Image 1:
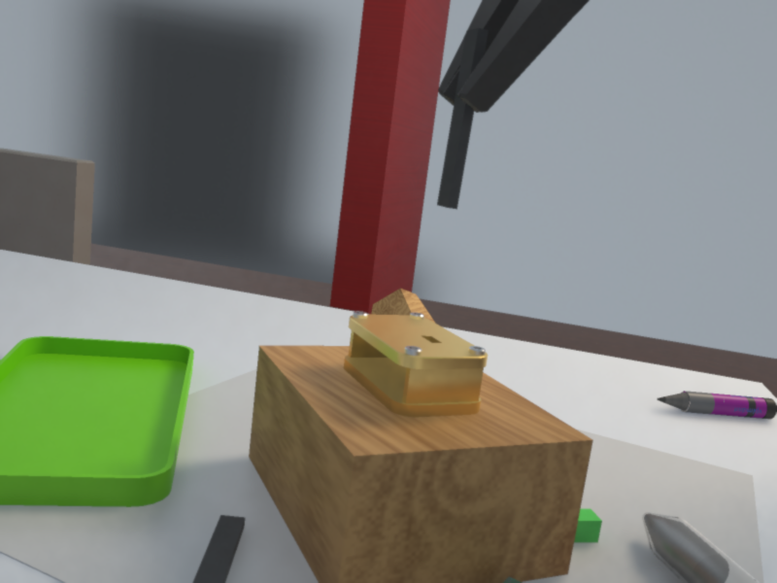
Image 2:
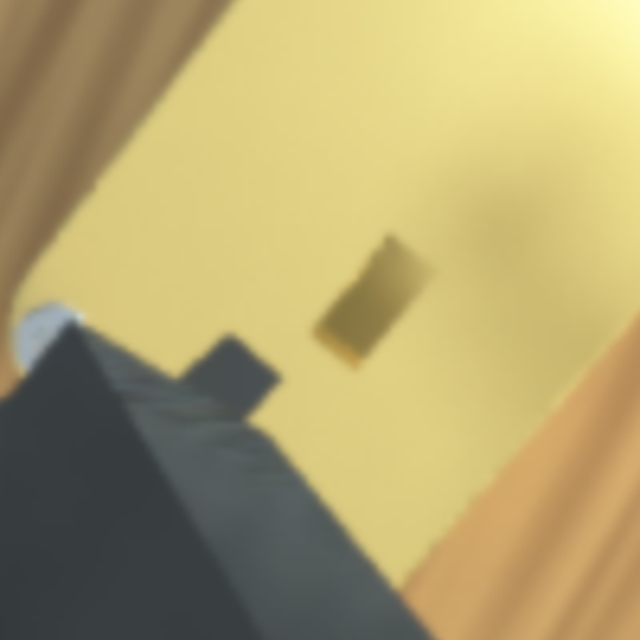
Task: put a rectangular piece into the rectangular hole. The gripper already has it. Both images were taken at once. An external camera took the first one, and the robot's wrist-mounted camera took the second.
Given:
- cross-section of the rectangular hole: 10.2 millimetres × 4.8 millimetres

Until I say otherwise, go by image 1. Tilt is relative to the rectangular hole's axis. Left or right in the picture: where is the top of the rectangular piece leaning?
Right
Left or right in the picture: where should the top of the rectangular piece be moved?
Left
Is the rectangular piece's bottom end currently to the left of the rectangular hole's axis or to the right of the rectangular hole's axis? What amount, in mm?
Left, 1.2 mm
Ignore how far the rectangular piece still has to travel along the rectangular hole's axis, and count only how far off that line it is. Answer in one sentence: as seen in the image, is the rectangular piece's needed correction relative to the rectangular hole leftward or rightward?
Its needed correction is rightward.
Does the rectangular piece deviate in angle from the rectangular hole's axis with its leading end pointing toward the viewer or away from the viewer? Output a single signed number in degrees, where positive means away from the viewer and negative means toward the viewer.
-1
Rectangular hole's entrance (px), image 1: (431, 339)
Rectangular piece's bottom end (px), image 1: (446, 207)
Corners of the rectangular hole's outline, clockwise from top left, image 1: (420, 335), (430, 335), (442, 342), (432, 342)
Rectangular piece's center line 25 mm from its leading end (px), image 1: (457, 144)
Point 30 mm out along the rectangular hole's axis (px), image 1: (441, 268)
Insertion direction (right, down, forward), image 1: [-0.12, 0.98, 0.19]
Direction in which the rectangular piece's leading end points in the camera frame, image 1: [-0.16, 0.97, 0.17]
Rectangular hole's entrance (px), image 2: (372, 303)
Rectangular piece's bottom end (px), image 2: (205, 413)
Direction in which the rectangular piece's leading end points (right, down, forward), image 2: [0.33, -0.27, 0.91]
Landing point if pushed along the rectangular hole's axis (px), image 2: (372, 286)
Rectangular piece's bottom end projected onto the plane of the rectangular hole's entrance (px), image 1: (428, 338)
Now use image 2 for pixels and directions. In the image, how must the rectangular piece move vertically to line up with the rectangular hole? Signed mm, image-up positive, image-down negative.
-1.3 mm
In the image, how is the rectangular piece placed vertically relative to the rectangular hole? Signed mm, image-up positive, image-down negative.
+1.3 mm
